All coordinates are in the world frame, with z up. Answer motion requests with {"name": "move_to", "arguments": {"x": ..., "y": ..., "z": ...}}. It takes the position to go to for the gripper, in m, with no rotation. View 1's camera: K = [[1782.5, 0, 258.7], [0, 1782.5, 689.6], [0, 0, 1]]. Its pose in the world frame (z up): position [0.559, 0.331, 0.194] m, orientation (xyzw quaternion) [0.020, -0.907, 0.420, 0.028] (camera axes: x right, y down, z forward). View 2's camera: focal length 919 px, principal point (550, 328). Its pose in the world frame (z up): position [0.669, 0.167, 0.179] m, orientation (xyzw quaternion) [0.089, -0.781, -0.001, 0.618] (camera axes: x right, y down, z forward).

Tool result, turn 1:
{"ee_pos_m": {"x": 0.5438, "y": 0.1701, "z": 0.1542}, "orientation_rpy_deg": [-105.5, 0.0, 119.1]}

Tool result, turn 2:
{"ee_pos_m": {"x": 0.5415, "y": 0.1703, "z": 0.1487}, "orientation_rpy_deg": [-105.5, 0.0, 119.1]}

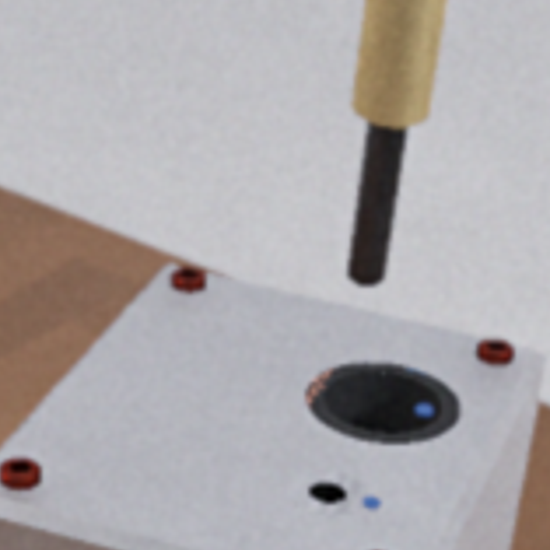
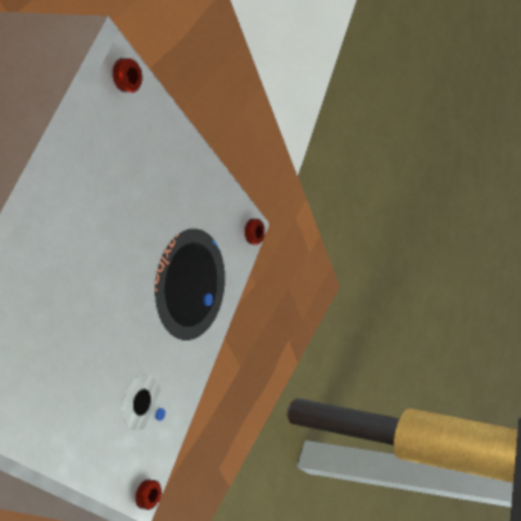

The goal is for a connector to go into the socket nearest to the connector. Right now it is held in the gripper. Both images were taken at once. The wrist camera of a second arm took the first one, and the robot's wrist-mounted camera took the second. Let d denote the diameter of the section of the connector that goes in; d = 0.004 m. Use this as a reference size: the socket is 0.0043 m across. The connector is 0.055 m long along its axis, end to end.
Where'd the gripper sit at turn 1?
{"x": 0.5438, "y": 0.1701, "z": 0.1542}
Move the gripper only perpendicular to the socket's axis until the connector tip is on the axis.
{"name": "move_to", "arguments": {"x": 0.5430, "y": 0.1724, "z": 0.1487}}
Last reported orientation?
[-105.5, 0.0, 119.1]
